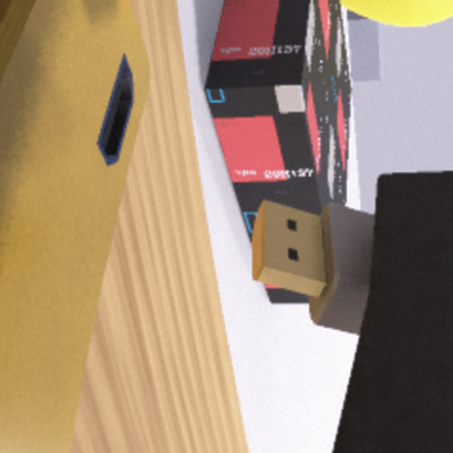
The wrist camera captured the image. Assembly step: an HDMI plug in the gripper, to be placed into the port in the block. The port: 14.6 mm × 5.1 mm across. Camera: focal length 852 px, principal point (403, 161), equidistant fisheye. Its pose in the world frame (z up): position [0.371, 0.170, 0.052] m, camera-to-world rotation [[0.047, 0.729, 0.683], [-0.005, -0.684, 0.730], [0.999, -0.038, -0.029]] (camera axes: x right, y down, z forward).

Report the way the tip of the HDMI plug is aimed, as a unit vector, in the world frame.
[-0.48, -0.04, -0.88]
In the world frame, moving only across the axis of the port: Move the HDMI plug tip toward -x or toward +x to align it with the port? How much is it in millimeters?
16 mm -x
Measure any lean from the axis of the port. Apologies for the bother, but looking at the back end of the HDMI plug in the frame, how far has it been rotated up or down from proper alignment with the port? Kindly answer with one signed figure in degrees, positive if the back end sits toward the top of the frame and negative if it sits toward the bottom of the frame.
-18°
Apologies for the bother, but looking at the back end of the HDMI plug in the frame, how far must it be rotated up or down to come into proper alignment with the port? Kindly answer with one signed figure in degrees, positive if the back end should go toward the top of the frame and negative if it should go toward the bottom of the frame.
+18°
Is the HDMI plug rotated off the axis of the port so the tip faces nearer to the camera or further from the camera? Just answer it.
Nearer
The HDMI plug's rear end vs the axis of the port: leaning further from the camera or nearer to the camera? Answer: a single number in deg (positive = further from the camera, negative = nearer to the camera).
23
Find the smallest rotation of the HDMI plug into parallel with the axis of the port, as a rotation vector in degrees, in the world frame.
[3, -29, 0]
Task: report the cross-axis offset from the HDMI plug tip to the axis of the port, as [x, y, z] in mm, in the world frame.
[-16.5, 8.6, 0.0]
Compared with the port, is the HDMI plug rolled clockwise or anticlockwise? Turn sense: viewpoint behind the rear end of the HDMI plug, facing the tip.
Clockwise
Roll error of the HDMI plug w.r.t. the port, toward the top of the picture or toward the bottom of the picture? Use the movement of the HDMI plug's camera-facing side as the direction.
Up
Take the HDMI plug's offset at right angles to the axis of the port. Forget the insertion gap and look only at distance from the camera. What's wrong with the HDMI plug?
Too far from the camera.
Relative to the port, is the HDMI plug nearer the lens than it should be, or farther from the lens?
Farther
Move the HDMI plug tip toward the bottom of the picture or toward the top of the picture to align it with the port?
Up
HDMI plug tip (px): (256, 243)
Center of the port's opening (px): (118, 113)
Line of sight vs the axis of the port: 69 degrees
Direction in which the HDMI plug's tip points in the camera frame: [-0.90, -0.29, -0.34]
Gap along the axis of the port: 17 mm
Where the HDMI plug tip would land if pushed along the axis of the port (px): (136, 245)
